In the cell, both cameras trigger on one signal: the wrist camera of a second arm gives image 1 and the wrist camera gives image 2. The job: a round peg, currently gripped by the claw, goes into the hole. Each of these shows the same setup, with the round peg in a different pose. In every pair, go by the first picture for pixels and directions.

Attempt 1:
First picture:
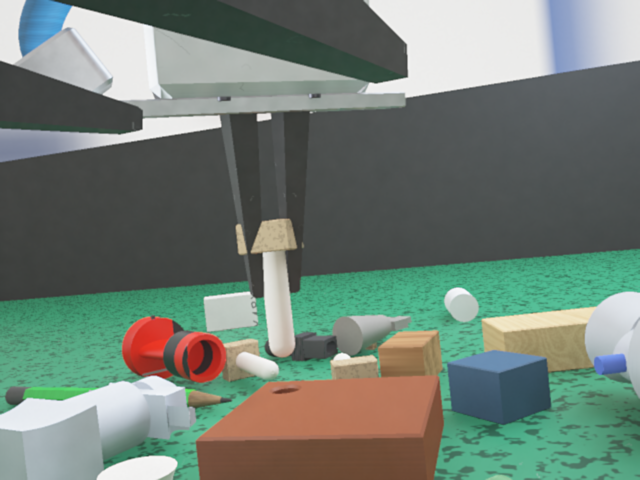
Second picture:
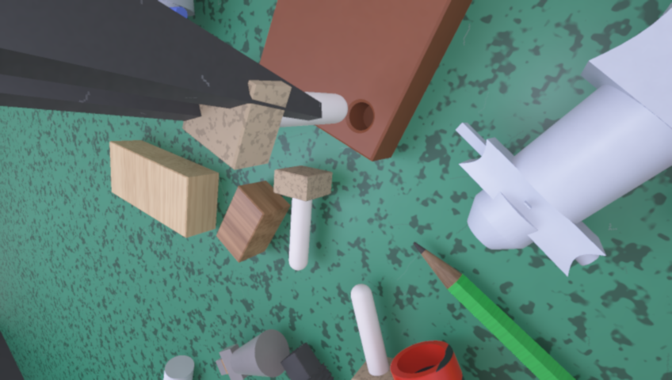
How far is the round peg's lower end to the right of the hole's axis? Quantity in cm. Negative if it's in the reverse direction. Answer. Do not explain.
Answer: 0.06

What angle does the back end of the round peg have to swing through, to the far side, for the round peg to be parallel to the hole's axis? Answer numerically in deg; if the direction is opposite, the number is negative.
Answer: -2

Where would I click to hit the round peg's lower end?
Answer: (283, 356)

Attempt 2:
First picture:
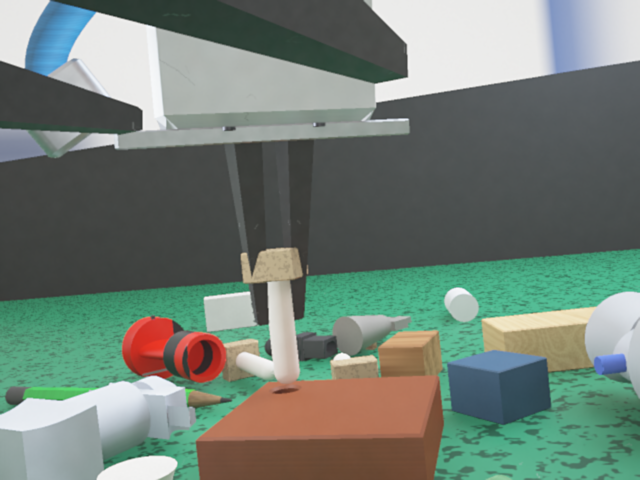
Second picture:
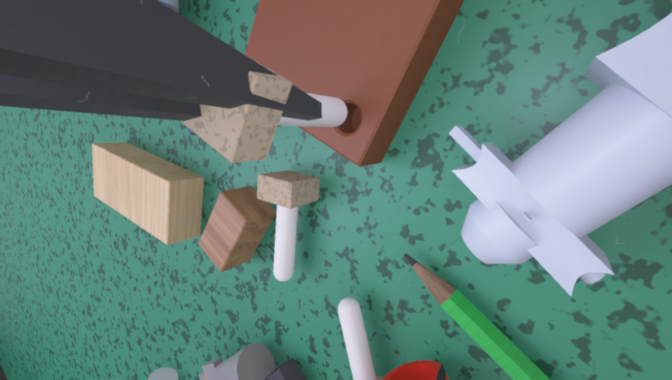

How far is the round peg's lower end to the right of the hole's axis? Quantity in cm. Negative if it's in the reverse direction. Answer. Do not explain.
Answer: 0.13

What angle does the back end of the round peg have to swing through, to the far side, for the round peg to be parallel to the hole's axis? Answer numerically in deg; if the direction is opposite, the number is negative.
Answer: 0

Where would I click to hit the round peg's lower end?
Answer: (288, 383)

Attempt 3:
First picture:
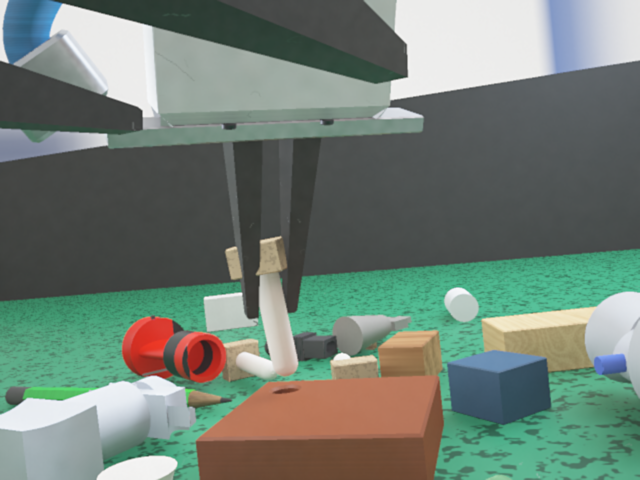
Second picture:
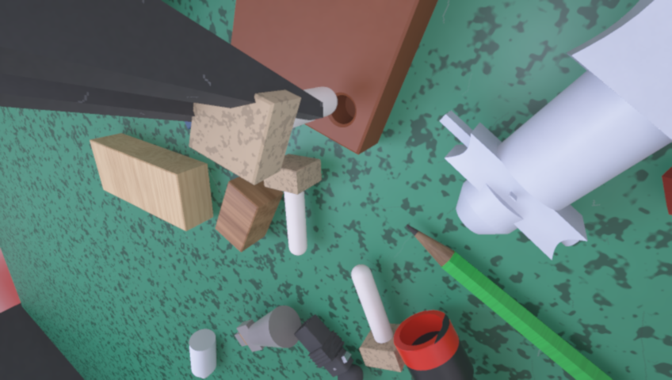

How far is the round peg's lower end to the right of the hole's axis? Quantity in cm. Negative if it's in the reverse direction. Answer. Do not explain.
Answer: 0.14

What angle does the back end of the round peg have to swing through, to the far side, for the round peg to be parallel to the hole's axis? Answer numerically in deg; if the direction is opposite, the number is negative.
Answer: 2

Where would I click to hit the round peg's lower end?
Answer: (287, 375)
